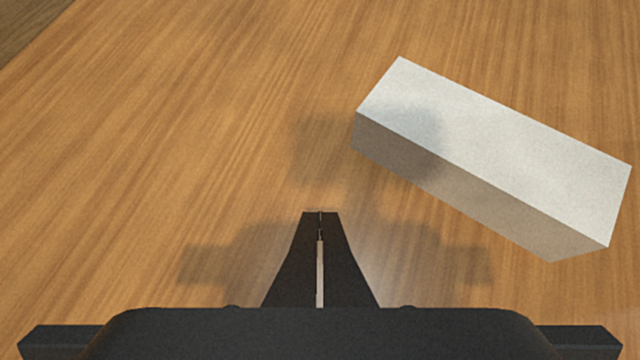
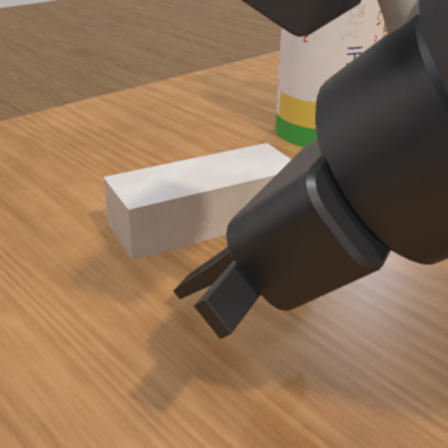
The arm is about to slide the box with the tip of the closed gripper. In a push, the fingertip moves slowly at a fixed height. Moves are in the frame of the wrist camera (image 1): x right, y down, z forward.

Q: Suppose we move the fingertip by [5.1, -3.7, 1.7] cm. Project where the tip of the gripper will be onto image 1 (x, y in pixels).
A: [428, 133]

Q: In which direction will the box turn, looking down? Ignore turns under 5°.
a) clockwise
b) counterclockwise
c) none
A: a

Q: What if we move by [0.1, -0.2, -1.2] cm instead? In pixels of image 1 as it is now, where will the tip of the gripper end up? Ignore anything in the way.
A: [323, 214]

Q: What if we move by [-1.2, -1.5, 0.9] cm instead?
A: [293, 179]
